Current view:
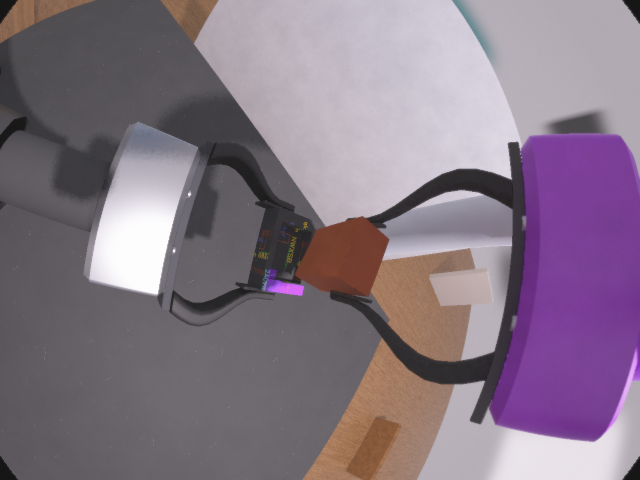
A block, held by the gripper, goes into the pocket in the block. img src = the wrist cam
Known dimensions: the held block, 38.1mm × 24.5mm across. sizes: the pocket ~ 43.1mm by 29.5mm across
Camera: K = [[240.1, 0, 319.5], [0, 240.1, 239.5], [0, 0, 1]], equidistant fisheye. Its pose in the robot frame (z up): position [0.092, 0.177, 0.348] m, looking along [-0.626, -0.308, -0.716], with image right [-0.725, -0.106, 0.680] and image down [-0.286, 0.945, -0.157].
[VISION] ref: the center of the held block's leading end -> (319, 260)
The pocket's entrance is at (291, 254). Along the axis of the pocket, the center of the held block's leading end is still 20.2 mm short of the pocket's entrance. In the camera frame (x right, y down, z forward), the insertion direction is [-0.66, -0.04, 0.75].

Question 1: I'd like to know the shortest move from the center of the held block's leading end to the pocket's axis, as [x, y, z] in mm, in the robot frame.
[10.8, 0.3, 0.2]
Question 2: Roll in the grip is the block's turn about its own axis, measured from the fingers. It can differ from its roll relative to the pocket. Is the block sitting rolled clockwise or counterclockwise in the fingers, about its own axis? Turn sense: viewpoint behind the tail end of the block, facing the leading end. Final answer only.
Clockwise
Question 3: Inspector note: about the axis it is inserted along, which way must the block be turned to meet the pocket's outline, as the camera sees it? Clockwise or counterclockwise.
counterclockwise
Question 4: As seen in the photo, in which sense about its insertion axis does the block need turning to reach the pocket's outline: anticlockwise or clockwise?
anticlockwise
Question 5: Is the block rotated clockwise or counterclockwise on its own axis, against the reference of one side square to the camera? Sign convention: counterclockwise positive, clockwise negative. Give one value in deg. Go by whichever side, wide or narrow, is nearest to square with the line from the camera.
-34
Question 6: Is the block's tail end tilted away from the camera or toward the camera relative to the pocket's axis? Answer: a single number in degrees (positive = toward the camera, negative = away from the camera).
12
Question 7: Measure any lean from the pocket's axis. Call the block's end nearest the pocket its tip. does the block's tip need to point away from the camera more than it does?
no
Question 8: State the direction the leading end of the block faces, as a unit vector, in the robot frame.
[-0.19, -0.10, -0.98]
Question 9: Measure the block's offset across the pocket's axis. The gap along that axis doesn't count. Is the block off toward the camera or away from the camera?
away from the camera
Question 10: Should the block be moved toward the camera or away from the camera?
toward the camera
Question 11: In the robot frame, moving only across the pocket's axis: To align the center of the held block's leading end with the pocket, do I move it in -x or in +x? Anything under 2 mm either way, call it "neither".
+x
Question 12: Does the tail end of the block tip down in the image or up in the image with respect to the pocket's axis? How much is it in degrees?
Up, 7 degrees
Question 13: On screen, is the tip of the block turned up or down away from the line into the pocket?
down
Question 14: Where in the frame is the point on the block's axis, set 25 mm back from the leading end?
(339, 258)
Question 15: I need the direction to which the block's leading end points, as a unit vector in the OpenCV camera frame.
[-0.52, 0.11, 0.85]
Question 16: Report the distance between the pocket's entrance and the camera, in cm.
18.3 cm
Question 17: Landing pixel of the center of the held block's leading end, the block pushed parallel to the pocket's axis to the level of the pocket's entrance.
(302, 257)
